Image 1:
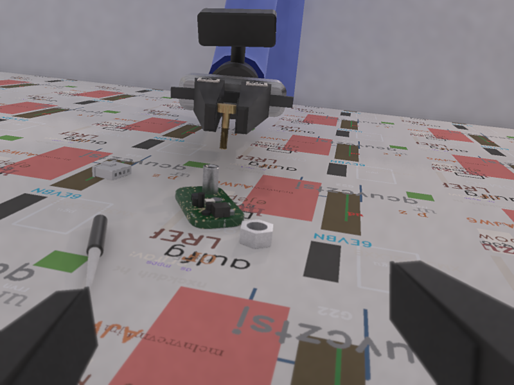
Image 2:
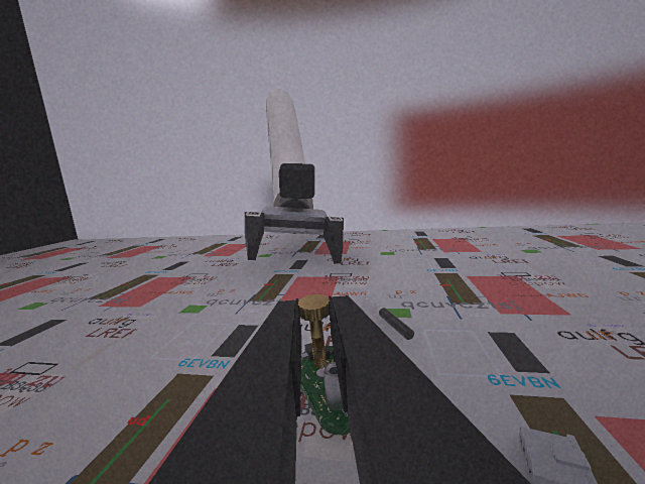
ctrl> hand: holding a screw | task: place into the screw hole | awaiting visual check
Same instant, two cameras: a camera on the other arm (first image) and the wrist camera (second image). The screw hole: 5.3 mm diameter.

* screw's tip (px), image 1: (223, 148)
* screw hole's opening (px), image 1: (211, 166)
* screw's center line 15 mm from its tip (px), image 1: (225, 124)
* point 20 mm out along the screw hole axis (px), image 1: (213, 134)
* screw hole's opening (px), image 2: (334, 368)
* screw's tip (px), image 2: (320, 363)
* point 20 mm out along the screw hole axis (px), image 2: (332, 326)
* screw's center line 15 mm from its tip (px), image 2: (316, 330)
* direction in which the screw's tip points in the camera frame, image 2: [0.09, 0.96, 0.28]
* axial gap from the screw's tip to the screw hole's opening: 9 mm
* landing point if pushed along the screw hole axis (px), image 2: (321, 384)
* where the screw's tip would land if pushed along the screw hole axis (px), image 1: (222, 163)
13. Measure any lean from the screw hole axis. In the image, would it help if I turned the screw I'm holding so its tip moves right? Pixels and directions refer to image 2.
No
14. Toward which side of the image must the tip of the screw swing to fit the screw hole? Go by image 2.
Left
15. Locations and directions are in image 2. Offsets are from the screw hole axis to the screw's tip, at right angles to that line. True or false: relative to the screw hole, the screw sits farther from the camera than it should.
False
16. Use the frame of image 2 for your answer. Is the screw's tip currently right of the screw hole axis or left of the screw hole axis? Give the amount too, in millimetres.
6 mm left
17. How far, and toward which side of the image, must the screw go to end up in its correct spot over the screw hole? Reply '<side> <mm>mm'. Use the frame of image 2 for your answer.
right 6mm
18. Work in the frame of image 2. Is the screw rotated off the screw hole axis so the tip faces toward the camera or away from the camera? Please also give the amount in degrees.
4° away
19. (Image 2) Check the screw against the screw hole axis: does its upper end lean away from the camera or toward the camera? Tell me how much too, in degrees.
4° toward
